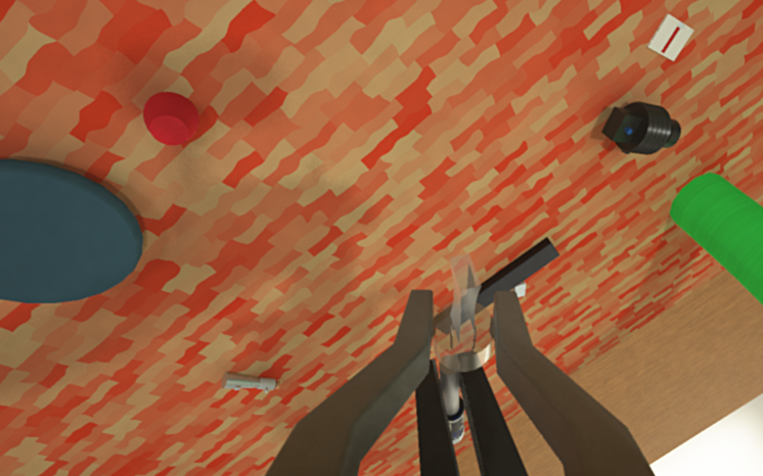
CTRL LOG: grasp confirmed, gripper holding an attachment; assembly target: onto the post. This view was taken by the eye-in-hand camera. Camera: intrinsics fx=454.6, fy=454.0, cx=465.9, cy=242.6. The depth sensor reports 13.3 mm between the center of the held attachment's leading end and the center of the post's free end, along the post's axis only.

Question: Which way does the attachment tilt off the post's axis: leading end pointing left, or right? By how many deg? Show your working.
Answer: Leading end at (462, 343)
30 mm back along its center line: (464, 283)
If it were straight, that would be at (464, 283)
The difference has a component of 0.0 px left
At about 4.44 px/mm, that's 0.0 / 4.44 = 0.0 mm
Its tail end leans asin(0.0 / 30) = 0° that way
Final answer: 0 degrees
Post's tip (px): (449, 364)
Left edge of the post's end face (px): (439, 364)
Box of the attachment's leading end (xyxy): [433, 317, 492, 372]
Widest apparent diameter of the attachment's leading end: 59 px
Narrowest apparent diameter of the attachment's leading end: 54 px
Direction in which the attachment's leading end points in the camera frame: [-0.02, 0.63, 0.78]
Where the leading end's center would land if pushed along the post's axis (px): (462, 364)
